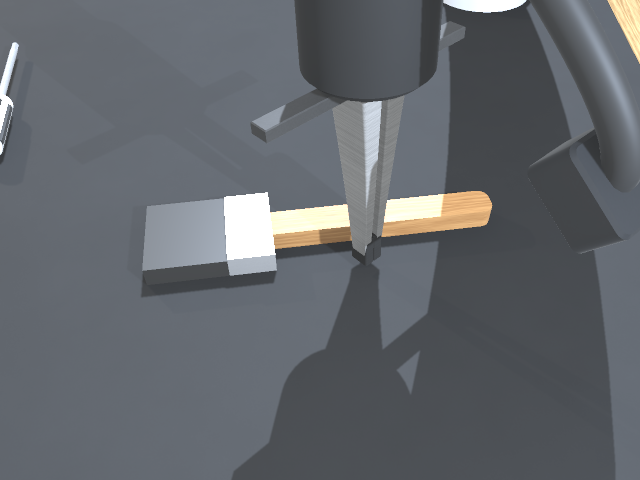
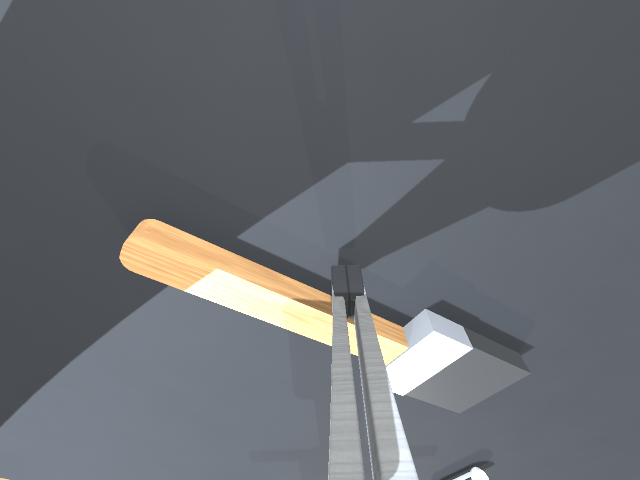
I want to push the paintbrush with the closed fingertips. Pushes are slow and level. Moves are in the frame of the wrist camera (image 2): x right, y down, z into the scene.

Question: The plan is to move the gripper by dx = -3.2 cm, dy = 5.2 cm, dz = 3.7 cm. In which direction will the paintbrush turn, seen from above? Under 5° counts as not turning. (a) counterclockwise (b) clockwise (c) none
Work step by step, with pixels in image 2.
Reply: The push goes from (345, 274) to (278, 364).
In image 2, it goes mostly down.
The center of mass is at (385, 343).
The push's line passes left of the center of mass.
Pushing down, left of the center of mass, turns it counterclockwise.
Answer: a

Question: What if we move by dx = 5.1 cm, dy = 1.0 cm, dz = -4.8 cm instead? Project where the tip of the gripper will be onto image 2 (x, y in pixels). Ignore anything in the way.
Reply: (554, 332)

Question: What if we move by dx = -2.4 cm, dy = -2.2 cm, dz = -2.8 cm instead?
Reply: (278, 215)

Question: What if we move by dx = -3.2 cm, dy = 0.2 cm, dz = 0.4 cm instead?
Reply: (269, 278)
